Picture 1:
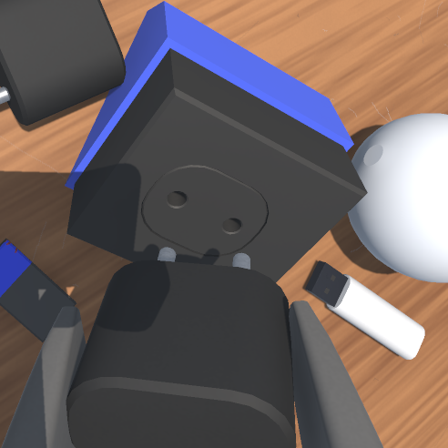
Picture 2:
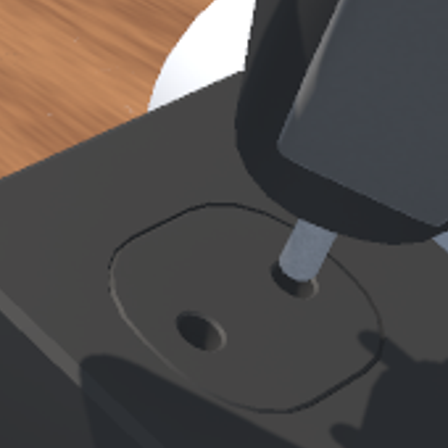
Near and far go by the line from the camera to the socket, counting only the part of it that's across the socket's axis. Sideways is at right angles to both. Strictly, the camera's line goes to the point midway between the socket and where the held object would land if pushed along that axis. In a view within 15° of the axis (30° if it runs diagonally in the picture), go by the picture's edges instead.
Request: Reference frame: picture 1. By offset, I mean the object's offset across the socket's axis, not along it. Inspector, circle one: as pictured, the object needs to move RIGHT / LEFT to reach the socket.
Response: Right

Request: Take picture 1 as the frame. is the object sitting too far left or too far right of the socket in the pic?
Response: too far left

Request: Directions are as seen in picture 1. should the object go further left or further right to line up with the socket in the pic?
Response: further right

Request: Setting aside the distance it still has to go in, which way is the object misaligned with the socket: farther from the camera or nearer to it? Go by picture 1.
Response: Nearer

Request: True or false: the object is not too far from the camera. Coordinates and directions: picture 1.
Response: True

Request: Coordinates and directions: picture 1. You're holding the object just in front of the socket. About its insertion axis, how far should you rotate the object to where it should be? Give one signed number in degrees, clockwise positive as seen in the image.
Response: +35°

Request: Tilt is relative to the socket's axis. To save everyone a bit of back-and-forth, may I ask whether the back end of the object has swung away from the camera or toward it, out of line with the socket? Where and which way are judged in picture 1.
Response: Toward

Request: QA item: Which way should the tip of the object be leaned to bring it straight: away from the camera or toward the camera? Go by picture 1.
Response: The tip should be leaned 9° toward the camera.

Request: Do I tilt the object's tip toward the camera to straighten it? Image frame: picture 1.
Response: Yes.

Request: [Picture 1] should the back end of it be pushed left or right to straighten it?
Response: right

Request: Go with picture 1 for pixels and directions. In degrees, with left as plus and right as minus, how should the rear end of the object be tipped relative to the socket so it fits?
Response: -10°

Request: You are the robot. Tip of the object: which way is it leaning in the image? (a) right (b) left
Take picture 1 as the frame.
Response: a
